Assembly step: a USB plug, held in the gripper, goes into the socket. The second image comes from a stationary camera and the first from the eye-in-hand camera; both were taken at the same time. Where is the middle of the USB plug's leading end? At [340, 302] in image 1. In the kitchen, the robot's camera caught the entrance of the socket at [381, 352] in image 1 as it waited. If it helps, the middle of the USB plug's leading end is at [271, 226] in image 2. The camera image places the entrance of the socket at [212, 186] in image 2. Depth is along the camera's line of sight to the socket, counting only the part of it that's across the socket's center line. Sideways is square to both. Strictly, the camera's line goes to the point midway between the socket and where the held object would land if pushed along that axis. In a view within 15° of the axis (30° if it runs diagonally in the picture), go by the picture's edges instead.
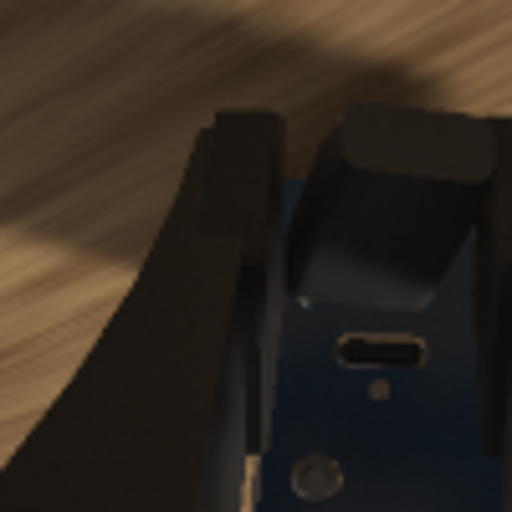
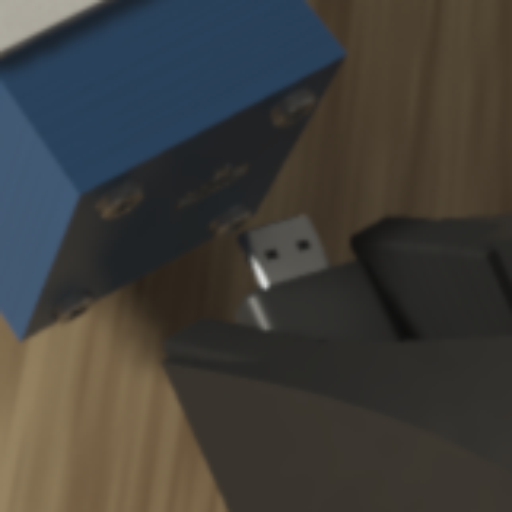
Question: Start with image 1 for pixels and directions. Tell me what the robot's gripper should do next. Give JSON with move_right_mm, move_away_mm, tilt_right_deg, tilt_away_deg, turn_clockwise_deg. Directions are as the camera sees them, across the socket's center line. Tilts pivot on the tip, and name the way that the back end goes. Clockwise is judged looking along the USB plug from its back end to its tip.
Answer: {"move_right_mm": 4.0, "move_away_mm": -2.8, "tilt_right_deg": -12, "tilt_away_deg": 0, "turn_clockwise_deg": 1}

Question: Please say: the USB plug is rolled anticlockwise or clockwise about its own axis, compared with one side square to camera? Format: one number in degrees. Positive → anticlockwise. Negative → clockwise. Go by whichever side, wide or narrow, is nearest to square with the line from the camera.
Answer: 21

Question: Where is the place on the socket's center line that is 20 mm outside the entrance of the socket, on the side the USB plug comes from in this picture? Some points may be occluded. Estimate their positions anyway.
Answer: [383, 264]

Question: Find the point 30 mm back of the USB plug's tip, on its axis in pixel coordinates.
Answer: [411, 156]

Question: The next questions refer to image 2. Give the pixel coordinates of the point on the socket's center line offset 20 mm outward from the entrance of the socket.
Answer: [328, 346]

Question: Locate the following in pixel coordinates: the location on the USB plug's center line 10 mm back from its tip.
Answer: [312, 312]

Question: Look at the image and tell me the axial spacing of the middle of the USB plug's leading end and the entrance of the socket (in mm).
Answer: 6.0 mm

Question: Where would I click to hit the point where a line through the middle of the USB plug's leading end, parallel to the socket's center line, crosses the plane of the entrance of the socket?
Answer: [237, 179]

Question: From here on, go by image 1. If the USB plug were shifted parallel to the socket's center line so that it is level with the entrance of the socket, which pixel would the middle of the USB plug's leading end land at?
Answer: [341, 327]

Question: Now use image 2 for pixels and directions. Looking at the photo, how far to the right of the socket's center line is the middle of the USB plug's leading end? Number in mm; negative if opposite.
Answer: 2.5

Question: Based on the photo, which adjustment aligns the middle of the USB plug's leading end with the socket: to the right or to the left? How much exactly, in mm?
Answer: Left, 2.5 mm
